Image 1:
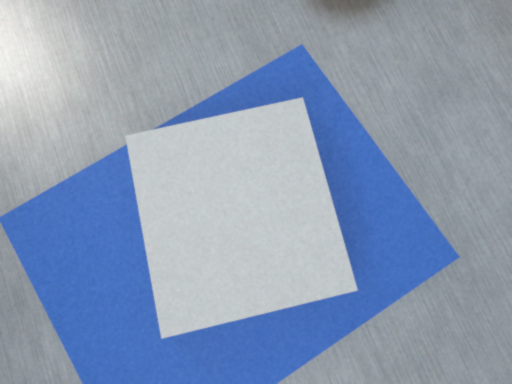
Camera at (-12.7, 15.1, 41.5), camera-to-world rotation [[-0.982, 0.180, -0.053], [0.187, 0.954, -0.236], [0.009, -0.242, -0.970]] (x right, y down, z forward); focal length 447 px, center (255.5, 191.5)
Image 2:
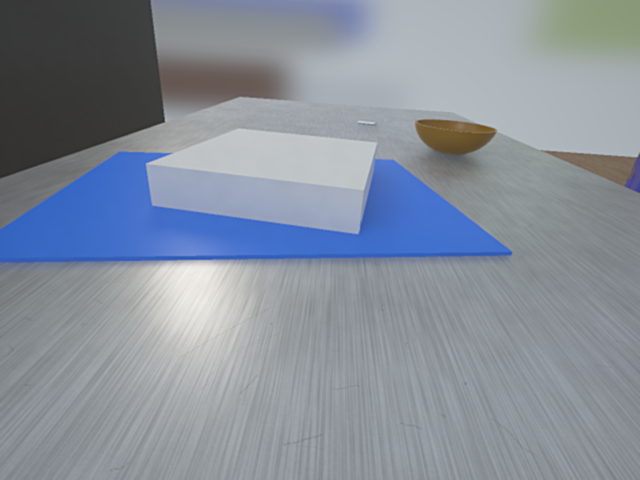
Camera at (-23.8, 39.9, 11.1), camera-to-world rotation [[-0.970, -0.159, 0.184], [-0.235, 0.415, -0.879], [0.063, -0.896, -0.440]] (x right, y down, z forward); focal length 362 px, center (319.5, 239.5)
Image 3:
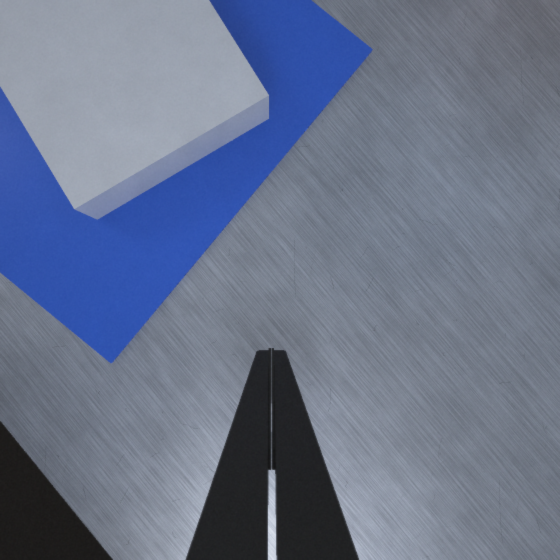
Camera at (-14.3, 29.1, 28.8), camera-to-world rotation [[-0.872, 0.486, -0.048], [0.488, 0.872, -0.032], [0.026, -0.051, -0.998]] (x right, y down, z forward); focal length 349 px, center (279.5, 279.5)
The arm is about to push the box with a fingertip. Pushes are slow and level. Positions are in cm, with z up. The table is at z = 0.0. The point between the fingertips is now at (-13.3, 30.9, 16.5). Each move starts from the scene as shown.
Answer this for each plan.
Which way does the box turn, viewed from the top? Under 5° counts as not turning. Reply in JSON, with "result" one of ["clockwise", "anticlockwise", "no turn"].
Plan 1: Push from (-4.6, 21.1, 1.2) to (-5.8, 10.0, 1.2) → {"result": "clockwise"}
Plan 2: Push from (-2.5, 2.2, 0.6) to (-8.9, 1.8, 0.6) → {"result": "clockwise"}
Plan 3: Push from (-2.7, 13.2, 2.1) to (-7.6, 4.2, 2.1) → {"result": "clockwise"}
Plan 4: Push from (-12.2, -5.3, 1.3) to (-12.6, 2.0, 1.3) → {"result": "no turn"}
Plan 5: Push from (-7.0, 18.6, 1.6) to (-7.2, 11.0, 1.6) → {"result": "clockwise"}
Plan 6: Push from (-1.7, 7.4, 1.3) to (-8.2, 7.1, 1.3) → {"result": "no turn"}
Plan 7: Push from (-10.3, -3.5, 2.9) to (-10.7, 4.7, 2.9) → {"result": "anticlockwise"}
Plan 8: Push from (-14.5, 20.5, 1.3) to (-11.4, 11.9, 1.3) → {"result": "clockwise"}
